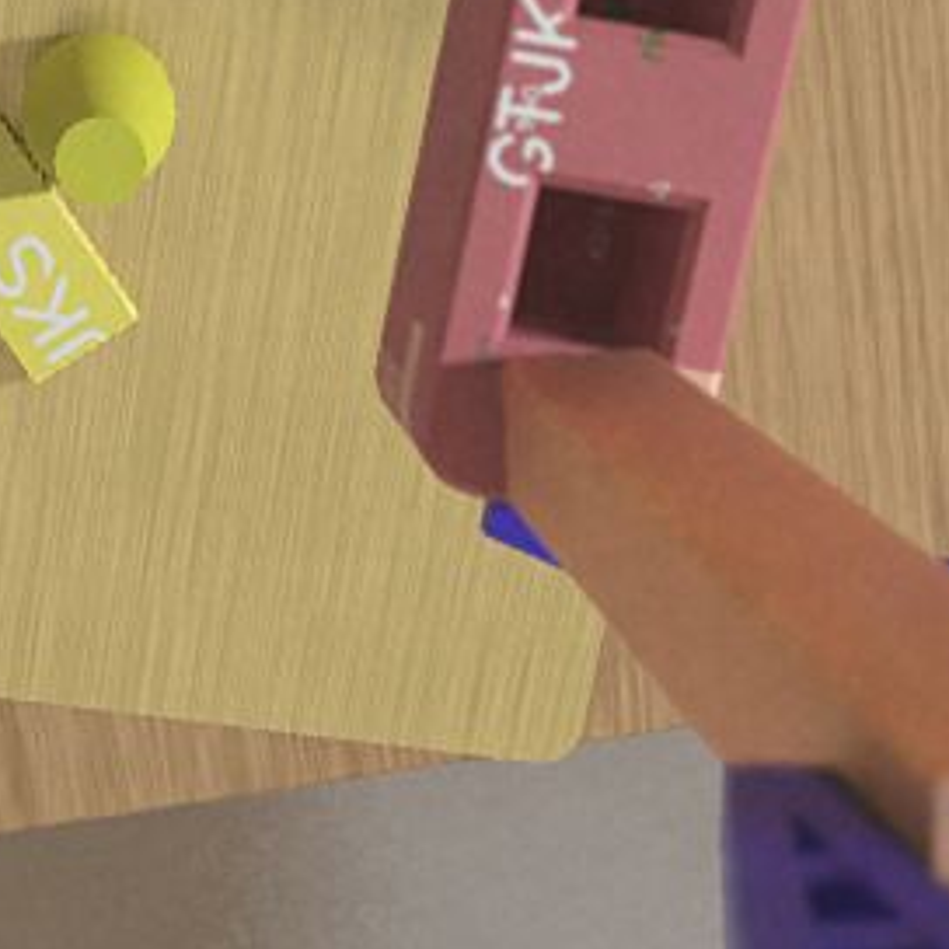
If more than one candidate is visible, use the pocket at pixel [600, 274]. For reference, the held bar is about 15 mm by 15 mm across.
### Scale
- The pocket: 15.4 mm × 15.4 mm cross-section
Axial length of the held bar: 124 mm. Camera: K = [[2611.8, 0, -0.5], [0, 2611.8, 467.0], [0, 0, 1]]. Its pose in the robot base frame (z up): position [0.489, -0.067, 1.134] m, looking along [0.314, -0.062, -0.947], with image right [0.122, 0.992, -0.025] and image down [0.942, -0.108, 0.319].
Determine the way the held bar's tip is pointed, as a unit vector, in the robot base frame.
[0.10, -0.03, -0.99]
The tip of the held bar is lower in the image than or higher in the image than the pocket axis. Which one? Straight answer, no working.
lower
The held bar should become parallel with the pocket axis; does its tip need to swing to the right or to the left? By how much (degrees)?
0 degrees
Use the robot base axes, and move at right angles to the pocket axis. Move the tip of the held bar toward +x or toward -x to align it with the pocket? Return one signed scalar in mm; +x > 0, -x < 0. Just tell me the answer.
-14.5
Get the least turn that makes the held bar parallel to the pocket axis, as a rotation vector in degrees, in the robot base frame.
[0, 0, 0]
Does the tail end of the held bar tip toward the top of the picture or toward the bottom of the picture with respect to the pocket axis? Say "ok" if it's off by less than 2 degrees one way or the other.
ok
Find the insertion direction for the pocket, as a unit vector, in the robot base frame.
[0.10, -0.03, -0.99]
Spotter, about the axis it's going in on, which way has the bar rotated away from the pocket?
Counterclockwise
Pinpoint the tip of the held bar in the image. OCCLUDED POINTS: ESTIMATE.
(581, 428)
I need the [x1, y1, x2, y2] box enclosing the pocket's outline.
[508, 185, 693, 362]
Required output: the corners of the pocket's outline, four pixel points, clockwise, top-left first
(540, 185), (693, 211), (659, 362), (508, 337)
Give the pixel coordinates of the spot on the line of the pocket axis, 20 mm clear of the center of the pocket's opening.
(648, 306)
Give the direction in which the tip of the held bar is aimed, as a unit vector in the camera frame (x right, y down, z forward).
[0.01, -0.22, 0.98]
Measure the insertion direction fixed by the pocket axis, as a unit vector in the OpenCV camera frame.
[0.01, -0.22, 0.98]
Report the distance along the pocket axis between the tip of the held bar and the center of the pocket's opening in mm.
2.9 mm
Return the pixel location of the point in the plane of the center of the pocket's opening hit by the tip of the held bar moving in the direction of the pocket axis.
(575, 422)
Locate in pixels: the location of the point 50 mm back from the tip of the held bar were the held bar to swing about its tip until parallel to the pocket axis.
(712, 555)
